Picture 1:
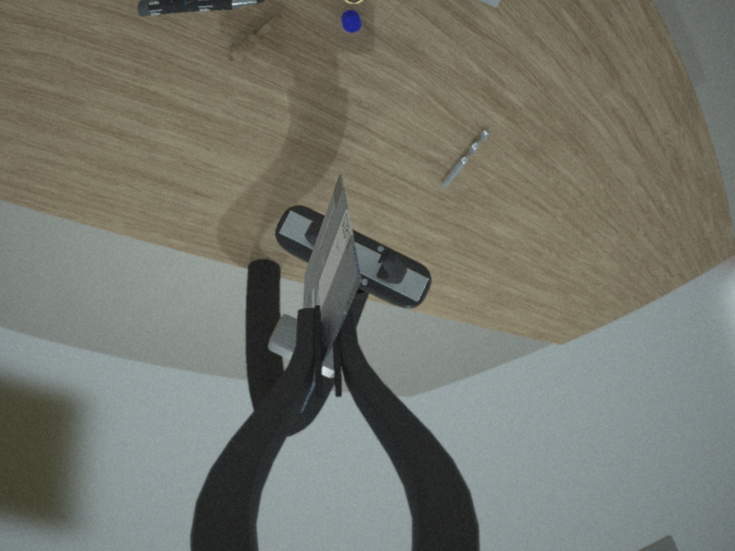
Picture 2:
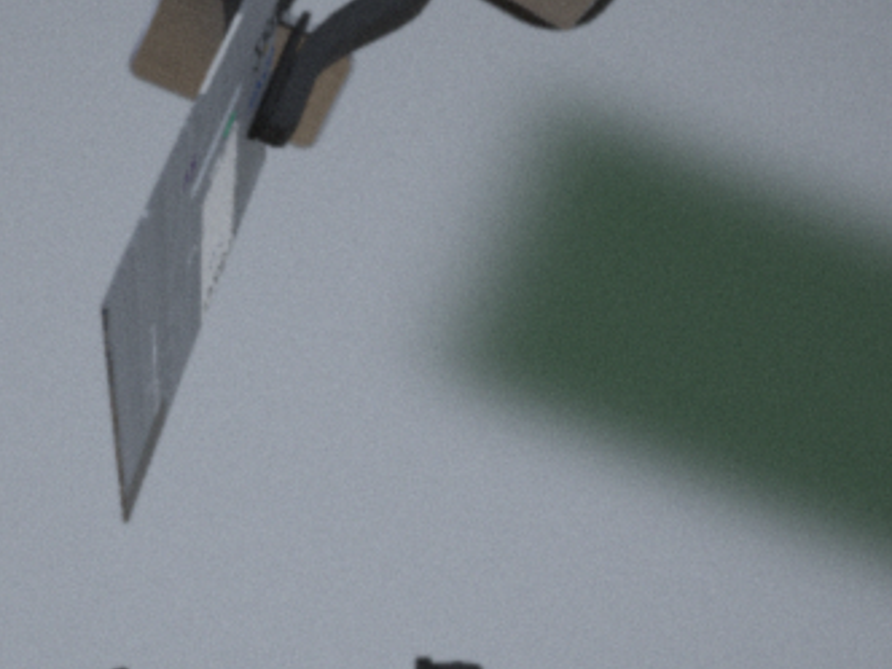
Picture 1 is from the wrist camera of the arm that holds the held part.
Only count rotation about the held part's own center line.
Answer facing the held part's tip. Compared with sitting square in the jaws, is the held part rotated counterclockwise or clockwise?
counterclockwise
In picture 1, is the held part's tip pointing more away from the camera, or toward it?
away
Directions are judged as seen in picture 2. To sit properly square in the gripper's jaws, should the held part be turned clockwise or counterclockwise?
clockwise
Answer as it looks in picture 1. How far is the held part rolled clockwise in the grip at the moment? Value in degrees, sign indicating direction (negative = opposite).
20
